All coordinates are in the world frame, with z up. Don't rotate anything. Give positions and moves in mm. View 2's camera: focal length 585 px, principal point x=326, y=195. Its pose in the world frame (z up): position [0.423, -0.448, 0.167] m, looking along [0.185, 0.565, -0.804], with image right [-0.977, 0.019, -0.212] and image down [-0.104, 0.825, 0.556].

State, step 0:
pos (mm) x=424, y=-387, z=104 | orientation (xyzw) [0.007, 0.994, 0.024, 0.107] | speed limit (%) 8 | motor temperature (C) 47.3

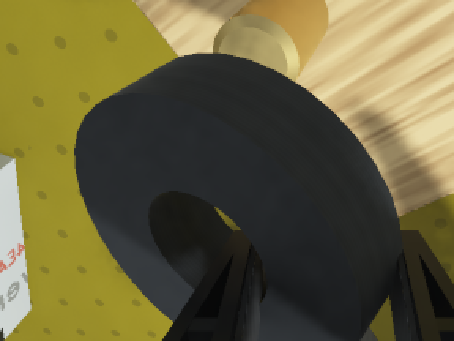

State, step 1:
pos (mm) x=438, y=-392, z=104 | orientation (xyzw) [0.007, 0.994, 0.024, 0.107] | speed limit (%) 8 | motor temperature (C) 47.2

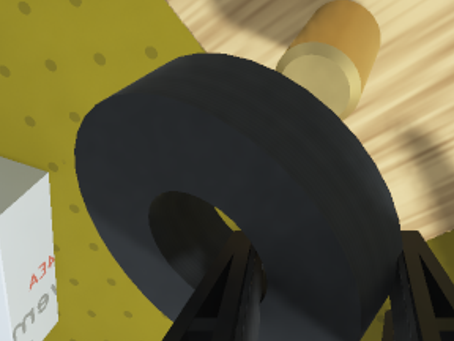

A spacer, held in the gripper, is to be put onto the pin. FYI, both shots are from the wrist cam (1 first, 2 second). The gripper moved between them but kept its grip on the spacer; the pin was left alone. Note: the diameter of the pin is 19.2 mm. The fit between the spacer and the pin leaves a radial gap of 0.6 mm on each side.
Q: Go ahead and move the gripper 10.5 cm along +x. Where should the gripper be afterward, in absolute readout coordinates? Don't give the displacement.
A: x=543, y=-392, z=104
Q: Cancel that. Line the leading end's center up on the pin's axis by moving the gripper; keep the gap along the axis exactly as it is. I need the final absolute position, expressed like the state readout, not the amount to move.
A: x=439, y=-392, z=104
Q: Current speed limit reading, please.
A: 8%
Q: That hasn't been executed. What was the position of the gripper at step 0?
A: x=424, y=-387, z=104
